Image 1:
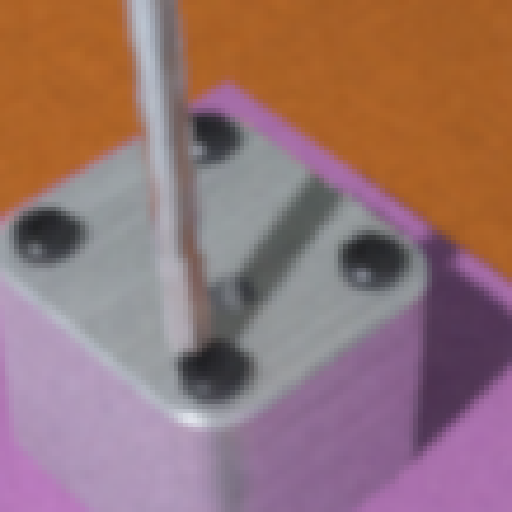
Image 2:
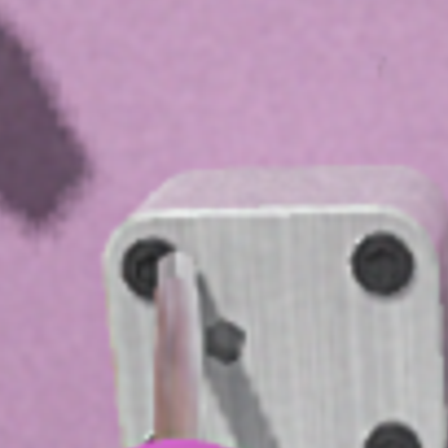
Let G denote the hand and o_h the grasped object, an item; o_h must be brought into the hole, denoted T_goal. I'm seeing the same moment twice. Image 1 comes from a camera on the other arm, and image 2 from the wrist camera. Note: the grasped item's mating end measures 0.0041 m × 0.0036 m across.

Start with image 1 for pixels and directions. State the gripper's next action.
Tilt the item's rear end 4° right and 10° towards the camera, pivoting on its tip. Shift the item 3.7 mm right and 8.1 mm away from the camera. Then guide it straight in.
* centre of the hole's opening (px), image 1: [231, 293]
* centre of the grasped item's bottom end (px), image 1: [190, 339]
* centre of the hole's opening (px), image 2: [225, 341]
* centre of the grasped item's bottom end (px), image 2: [176, 269]
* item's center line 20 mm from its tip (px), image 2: [178, 329]
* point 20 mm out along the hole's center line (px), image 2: [191, 394]
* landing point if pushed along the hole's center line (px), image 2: [181, 263]
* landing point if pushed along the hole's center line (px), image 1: [190, 361]

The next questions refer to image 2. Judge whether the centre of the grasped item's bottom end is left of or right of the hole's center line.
left

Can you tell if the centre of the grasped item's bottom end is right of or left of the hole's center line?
left
